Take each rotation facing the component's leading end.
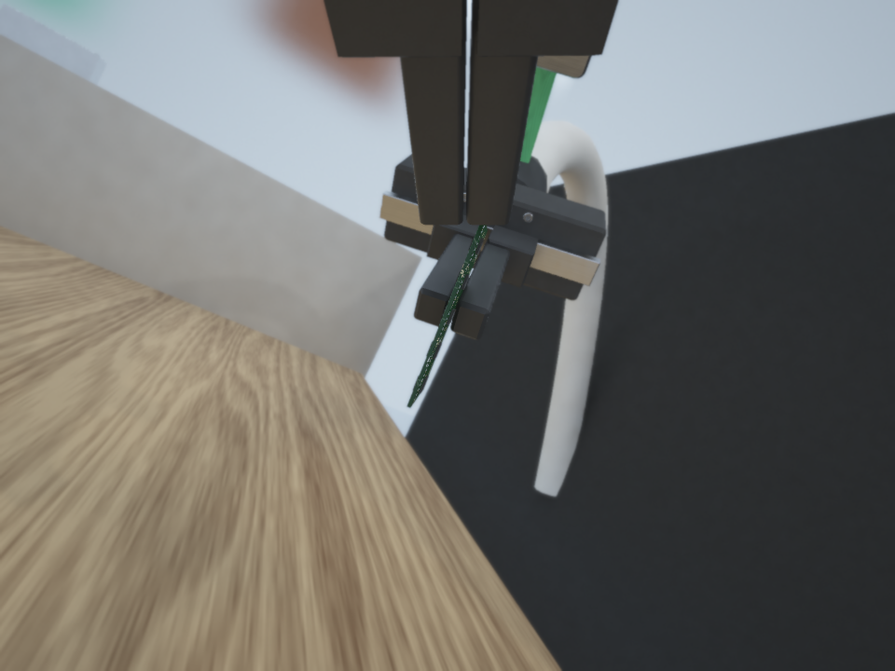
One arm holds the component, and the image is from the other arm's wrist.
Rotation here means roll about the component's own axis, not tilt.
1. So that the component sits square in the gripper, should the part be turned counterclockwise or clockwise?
Counterclockwise
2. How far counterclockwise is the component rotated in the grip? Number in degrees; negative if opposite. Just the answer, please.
-4
